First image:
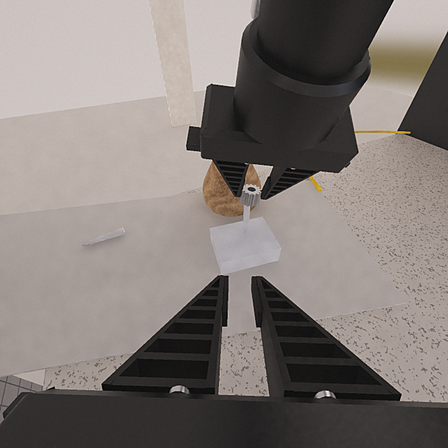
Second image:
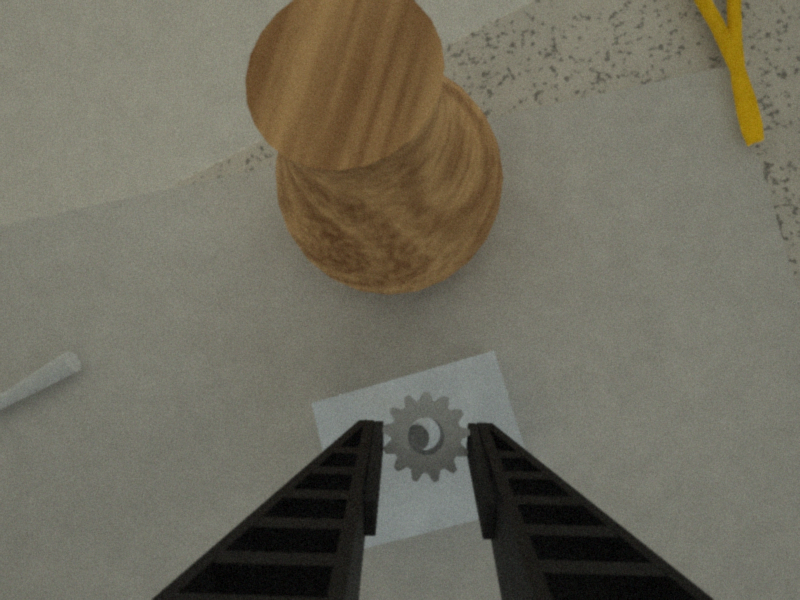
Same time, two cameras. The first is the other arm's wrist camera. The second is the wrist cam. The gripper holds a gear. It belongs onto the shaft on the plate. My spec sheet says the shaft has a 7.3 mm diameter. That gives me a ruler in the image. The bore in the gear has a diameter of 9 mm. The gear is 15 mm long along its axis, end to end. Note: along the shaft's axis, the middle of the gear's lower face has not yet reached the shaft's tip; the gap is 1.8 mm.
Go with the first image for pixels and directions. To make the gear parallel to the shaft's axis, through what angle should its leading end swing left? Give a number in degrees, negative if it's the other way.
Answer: -7

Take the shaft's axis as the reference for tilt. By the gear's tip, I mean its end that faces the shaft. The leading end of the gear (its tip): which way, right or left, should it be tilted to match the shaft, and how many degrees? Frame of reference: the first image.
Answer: Right, 7°

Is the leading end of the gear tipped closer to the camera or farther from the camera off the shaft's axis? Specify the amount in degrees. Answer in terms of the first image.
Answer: 5° closer

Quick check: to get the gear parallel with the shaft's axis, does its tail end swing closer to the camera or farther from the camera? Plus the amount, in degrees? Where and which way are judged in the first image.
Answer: 5° closer

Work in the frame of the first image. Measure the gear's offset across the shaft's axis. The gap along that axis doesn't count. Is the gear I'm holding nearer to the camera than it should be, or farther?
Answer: It's farther than it should be.
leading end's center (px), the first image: [249, 201]
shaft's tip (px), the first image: [247, 203]
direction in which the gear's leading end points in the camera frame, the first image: [-0.11, 0.77, 0.63]
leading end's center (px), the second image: [423, 433]
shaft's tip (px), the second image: [416, 437]
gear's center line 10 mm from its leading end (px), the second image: [425, 435]
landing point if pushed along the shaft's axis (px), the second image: [424, 432]
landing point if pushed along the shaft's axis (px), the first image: [249, 202]

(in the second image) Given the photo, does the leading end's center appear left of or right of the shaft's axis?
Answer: right

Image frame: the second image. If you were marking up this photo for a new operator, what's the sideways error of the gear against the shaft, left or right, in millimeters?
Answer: Right, 2.3 mm

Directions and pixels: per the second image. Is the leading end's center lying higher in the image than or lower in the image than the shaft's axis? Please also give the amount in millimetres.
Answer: 1.5 mm higher

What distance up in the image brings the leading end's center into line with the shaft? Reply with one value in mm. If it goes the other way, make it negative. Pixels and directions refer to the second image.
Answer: -1.5
